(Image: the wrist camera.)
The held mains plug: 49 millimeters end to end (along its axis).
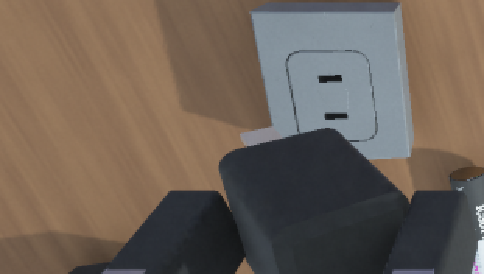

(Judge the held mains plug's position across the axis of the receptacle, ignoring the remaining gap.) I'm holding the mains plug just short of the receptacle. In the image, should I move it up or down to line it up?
down
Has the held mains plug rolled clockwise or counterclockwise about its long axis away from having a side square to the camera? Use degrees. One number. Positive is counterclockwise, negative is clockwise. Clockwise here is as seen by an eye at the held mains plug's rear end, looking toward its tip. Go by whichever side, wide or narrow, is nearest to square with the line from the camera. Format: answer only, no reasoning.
-20
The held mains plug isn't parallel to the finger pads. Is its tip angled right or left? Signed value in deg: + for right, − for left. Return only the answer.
-43
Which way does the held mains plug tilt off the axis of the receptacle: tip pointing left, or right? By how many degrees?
Left, 29°
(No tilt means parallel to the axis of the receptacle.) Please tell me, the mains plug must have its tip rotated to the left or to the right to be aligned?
To the right.
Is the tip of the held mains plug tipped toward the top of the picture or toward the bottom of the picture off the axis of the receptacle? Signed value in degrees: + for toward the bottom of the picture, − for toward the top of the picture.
-9
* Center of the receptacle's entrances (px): (333, 97)
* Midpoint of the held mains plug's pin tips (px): (263, 158)
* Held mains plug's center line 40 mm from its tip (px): (337, 251)
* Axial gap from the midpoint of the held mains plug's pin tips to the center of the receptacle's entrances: 76.5 mm
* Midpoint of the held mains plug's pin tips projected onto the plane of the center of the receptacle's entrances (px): (330, 74)
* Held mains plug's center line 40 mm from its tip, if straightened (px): (191, 250)
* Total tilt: 31°
